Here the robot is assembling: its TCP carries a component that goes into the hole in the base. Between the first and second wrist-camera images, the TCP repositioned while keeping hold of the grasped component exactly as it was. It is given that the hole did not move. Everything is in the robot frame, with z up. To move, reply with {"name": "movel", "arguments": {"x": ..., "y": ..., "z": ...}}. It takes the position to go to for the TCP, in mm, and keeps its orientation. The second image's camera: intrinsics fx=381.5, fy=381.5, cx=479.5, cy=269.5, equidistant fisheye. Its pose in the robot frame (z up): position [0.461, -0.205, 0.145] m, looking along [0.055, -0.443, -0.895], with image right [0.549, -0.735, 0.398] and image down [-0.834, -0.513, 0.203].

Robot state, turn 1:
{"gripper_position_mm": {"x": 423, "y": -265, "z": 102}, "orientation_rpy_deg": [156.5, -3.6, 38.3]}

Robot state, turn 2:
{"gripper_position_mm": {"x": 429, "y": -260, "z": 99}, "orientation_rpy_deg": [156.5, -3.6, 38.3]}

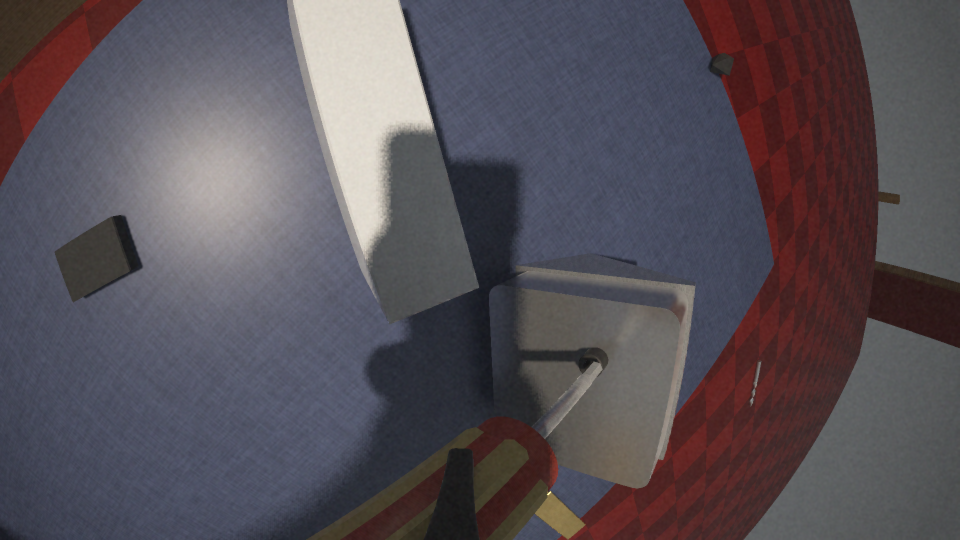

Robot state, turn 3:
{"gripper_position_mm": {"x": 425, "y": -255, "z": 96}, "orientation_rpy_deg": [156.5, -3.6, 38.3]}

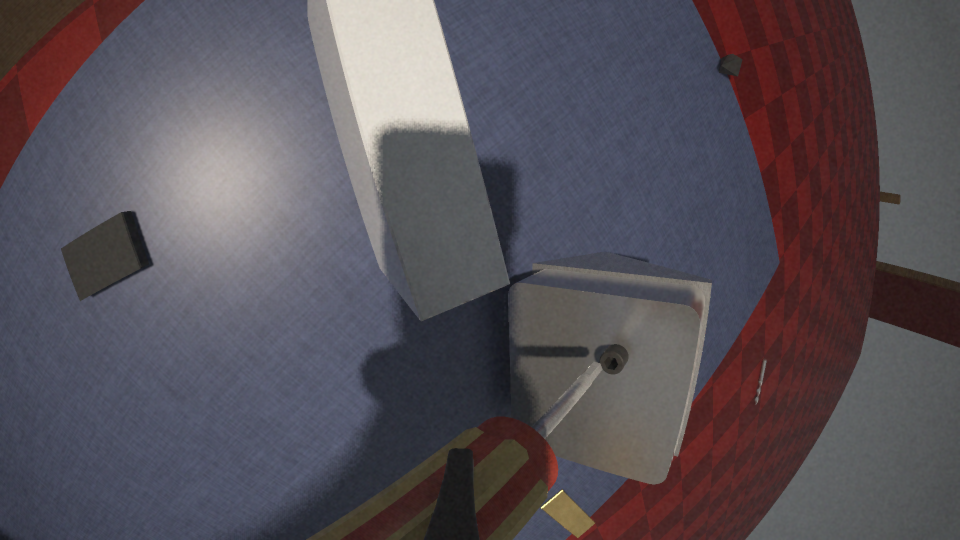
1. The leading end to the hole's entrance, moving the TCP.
{"name": "movel", "arguments": {"x": 429, "y": -262, "z": 95}}

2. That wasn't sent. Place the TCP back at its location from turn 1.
{"name": "movel", "arguments": {"x": 423, "y": -265, "z": 102}}
